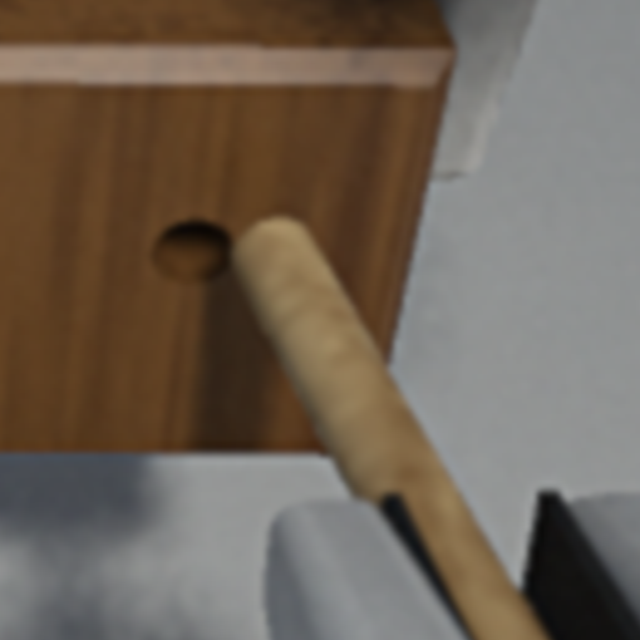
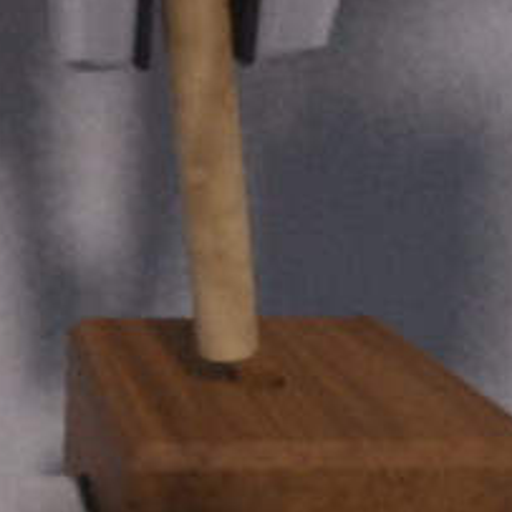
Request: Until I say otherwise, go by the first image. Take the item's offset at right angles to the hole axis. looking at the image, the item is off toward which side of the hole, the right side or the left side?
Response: the right side

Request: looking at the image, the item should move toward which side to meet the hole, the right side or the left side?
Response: the left side

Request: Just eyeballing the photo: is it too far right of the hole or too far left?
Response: It's too far right.

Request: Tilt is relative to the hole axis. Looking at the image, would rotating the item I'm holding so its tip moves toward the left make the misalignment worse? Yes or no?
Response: Yes

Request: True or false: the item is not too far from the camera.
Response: True

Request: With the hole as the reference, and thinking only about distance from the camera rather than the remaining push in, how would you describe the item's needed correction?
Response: Further from the camera

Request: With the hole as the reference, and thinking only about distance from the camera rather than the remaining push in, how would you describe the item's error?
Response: Closer to the camera than the target
